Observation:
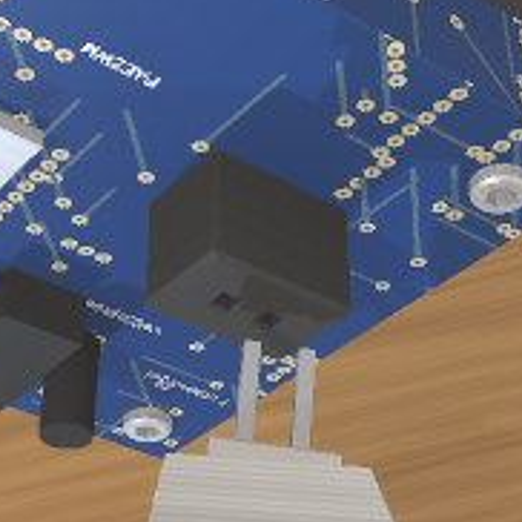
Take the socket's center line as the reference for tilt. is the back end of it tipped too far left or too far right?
left

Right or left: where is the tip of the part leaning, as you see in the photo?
right

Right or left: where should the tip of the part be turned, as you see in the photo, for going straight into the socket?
left

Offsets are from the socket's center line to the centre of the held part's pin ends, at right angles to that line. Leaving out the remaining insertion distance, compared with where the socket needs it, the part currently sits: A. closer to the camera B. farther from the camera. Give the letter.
B

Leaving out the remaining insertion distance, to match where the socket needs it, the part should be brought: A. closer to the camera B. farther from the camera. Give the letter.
A

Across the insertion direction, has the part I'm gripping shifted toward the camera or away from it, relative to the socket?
It has shifted away from the camera.

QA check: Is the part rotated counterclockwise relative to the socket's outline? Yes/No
Yes

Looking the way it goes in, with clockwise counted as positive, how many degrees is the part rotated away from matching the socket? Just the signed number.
-28.8

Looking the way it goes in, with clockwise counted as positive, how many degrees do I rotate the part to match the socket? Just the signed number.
+28.8

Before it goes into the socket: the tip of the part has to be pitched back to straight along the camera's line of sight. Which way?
Away from the lens

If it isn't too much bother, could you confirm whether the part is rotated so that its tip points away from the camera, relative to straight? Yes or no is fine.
No

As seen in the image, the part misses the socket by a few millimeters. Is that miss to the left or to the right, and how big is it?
To the right, 1.9 mm

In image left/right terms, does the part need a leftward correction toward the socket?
Yes
